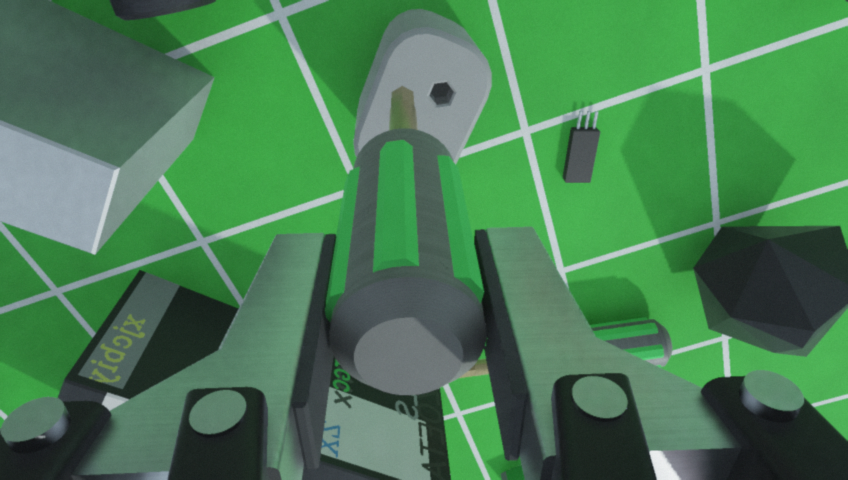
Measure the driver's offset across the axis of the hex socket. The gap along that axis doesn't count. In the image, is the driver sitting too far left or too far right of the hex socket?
Left

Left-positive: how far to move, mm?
-9.4 mm

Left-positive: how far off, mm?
9.4 mm

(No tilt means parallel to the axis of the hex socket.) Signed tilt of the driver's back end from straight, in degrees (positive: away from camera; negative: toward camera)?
+3°

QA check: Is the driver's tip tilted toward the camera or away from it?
The tip is tilted 3° toward the camera.

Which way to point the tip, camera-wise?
Away from the camera.

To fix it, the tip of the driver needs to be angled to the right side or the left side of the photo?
It needs to be angled to the left side.

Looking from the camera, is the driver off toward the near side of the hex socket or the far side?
Near side

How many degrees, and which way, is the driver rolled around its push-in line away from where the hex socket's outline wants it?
24° counterclockwise.
